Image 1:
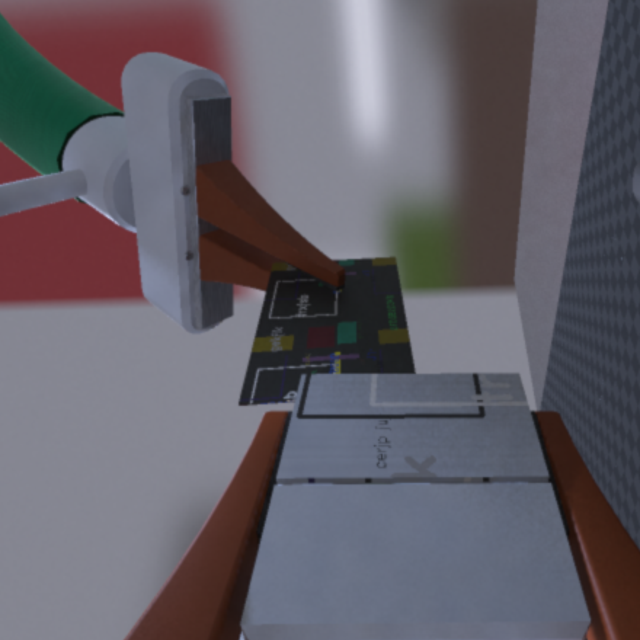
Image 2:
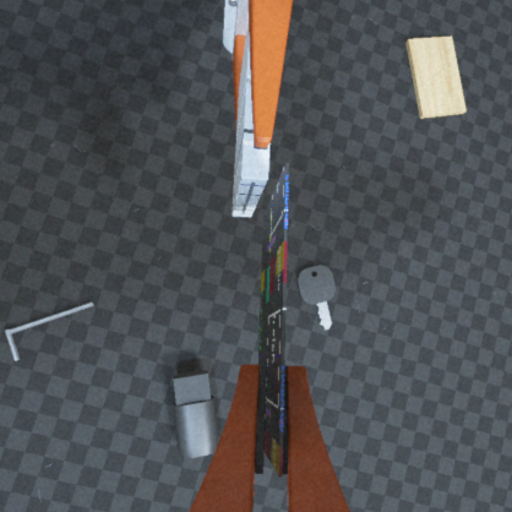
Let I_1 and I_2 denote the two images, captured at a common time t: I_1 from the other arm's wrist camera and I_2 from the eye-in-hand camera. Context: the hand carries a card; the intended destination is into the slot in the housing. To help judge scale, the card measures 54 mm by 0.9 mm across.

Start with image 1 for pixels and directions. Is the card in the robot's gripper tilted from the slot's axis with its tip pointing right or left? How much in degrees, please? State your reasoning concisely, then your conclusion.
Tip at (329, 398)
50 mm back along its center line: (333, 305)
If it were straight, that would be at (345, 305)
The difference has a component of 12.1 px left
At about 2.61 px/mm, that's 12.1 / 2.61 = 4.6 mm
Its tail end leans asin(4.6 / 50) = 5° that way, so its tip points right
So: right, 5 degrees
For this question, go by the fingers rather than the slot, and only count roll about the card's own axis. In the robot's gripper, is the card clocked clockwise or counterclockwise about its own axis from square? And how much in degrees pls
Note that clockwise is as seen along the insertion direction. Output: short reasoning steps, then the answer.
Across its tip, its midline runs from (243, 405) to (414, 392)
Square in the fingers, that would run from (242, 396) to (413, 401)
So it's rolled about 8° clockwise
So: clockwise, 8 degrees
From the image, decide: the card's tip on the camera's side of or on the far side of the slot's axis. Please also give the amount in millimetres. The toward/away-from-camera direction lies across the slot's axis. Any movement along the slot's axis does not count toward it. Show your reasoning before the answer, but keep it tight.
Image 1: tip at (329, 398), slot at (410, 384)
Image 2: tip at (273, 193), slot at (247, 201)
Let g be the gap along the axis, d the offset away from image 1's camera, and s the offset to the right in image 1
s ≈ -23.5 mm
In image 1 it looks -3.6 mm out along the axis: 0.67 g - 0.74 d - 0.08 s = -3.6
In image 2 it looks -3.2 mm out along the axis: 0.97 g + 0.24 s = -3.2
Solving: g = 2.5 mm, d = 9.7 mm
So: far side, 9.7 mm
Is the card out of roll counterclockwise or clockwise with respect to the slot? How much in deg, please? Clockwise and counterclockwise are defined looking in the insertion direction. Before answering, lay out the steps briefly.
Across its tip, its midline runs from (243, 405) to (414, 392)
Matched to the slot, that would run from (243, 405) to (414, 392)
So it's rolled about 0°
So: 0 degrees
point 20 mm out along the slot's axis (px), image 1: (409, 342)
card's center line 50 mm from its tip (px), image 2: (269, 336)
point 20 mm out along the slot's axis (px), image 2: (244, 249)
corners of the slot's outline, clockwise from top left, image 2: (251, 182), (255, 183), (243, 214), (240, 214)
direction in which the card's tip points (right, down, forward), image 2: [0.03, -0.97, 0.23]
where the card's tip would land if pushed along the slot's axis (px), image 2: (274, 186)
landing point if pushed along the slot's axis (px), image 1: (328, 405)
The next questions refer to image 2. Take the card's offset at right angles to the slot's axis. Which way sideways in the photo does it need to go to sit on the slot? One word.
left
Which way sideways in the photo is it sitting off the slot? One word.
right
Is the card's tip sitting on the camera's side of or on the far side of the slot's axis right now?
camera's side
